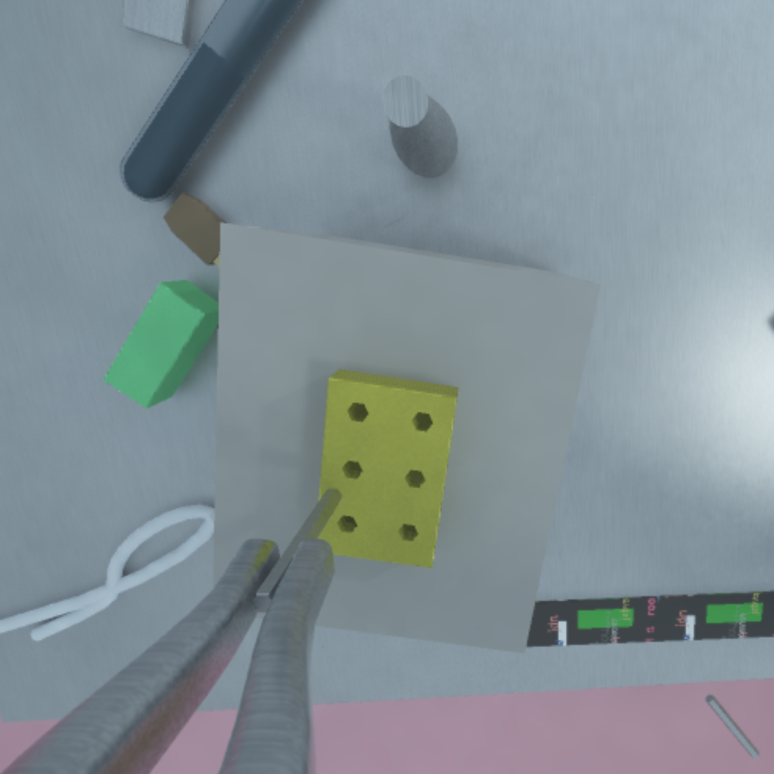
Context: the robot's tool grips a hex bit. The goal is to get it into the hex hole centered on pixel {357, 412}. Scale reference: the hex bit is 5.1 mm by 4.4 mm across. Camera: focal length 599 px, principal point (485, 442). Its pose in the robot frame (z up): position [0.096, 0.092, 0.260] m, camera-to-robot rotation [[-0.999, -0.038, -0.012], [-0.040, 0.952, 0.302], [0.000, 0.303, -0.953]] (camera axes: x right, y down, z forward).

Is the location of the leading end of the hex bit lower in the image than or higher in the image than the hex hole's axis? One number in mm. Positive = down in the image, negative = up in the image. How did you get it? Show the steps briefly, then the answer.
Tip at (333, 495), hex hole at (357, 412)
Gap along the axis ≈ 3.2 mm
Pushed straight in, it lands at (336, 490)
Its miss has a component of 78.6 px down in the image
Scale that way ≈ 3.62 px/mm
Offset = 78.6 / 3.62 = 21.7 mm
=> 21.7
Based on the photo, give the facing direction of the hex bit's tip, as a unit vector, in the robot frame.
[-0.04, -0.06, -1.00]
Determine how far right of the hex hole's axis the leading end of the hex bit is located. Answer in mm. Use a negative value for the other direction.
-7.1
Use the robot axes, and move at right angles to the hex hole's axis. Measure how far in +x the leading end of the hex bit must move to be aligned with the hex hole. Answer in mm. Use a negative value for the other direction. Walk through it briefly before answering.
Move right ≈ 7.1 mm, along [-1.00, -0.04, 0.00]
Move down in the image ≈ -21.7 mm, along [-0.04, 1.00, 0.00]
x: 7.1 × -1.0 + -21.7 × -0.04 = -6.2 mm
=> -6.2
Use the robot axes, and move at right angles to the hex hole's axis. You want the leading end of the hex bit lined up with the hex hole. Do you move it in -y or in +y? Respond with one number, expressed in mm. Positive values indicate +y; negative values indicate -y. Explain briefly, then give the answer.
Move right ≈ 7.1 mm, along [-1.00, -0.04, 0.00]
Move down in the image ≈ -21.7 mm, along [-0.04, 1.00, 0.00]
y: 7.1 × -0.04 + -21.7 × 1.0 = -22.0 mm
=> -22.0
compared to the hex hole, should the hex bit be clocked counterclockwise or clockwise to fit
clockwise
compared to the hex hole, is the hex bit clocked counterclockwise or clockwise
counterclockwise
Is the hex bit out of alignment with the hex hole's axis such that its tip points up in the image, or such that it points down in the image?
Up
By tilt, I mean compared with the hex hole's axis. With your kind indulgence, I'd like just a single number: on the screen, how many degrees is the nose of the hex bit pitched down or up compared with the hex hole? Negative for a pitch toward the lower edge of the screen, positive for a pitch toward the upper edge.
+3°
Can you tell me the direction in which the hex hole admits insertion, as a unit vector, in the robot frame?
[0.00, 0.00, -1.00]
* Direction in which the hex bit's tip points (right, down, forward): [0.05, -0.36, 0.93]
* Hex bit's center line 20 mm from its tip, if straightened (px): (312, 528)
